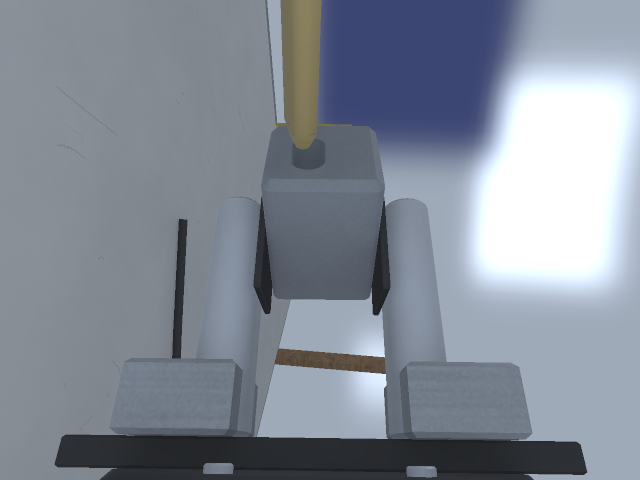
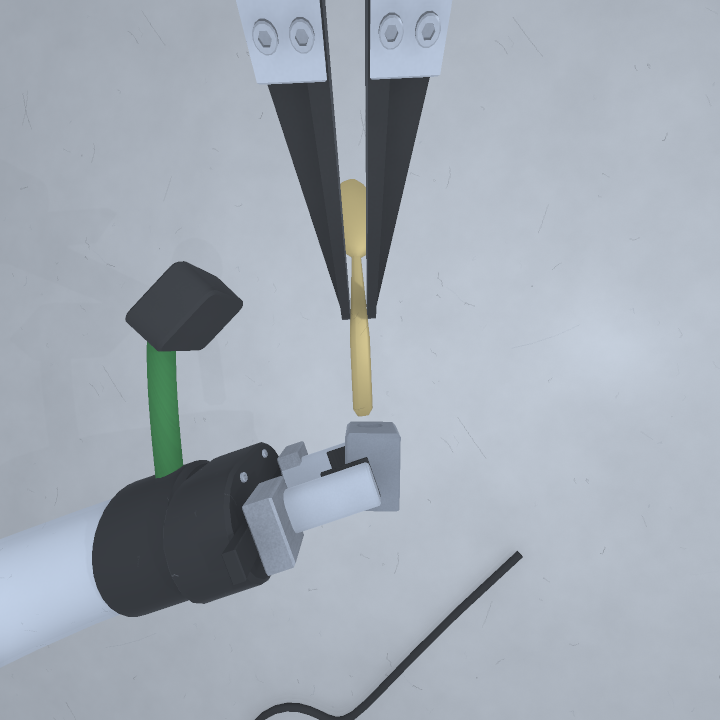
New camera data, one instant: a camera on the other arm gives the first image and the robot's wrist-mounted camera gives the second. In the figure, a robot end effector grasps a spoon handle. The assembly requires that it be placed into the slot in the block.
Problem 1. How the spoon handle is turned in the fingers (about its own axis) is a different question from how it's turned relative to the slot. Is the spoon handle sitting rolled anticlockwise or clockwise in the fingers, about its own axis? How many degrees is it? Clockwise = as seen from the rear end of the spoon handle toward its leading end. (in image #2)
Anticlockwise, 20°
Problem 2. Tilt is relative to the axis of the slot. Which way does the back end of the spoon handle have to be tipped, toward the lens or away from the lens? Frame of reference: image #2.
Away from the lens
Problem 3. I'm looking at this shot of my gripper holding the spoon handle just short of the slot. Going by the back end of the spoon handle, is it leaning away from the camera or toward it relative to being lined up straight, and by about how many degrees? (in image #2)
Toward the camera, 2°
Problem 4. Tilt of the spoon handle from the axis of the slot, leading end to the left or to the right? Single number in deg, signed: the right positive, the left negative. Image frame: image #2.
3
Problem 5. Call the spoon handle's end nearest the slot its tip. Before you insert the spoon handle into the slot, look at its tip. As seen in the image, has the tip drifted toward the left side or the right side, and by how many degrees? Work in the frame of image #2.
The right side, 3 degrees
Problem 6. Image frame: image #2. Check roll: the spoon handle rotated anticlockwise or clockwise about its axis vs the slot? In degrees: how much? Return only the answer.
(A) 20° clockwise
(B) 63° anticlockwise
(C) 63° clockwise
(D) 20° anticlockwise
D
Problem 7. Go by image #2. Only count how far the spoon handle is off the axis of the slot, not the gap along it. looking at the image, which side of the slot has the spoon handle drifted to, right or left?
left
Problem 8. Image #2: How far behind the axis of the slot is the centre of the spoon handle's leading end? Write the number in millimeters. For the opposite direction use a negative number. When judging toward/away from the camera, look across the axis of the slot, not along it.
1.5
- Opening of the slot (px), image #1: [308, 152]
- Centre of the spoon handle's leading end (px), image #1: [300, 140]
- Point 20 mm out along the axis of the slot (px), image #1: [306, 69]
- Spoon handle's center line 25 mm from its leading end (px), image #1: [300, 24]
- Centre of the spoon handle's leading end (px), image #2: [363, 415]
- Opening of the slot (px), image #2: [369, 425]
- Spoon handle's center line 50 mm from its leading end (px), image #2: [359, 328]
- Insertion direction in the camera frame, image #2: [-0.01, 1.00, 0.05]
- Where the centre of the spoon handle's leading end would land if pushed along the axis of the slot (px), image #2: [363, 424]
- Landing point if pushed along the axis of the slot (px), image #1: [300, 160]
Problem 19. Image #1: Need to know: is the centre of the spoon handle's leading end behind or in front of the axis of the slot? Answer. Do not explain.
In front
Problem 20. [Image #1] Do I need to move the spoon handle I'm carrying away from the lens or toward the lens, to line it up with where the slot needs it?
I need to move it away from the lens.
